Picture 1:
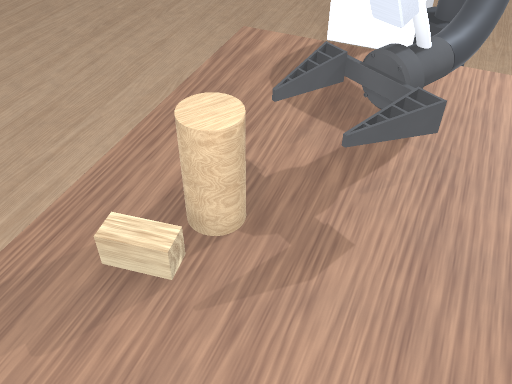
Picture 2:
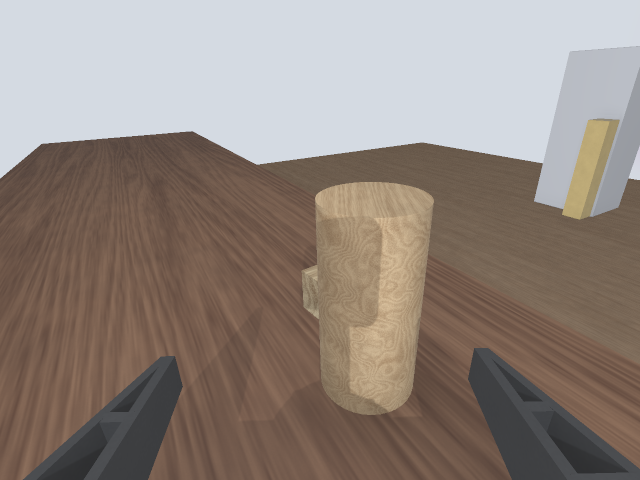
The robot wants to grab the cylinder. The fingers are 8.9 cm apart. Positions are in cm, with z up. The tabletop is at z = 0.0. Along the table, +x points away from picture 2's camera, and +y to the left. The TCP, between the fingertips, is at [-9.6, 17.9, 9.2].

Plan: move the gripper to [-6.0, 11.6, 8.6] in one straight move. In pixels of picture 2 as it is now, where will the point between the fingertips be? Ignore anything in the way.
[480, 309]

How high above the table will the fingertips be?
8.6 cm

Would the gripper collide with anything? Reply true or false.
false

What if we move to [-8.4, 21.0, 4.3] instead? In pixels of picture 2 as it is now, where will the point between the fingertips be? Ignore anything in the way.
[248, 440]

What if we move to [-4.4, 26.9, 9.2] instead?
[120, 284]

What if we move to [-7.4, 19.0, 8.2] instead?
[295, 343]

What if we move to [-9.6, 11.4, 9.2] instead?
[539, 363]

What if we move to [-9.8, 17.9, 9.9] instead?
[324, 354]

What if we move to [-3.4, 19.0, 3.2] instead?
[304, 367]

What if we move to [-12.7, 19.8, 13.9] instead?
[211, 297]

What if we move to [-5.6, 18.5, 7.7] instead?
[309, 324]
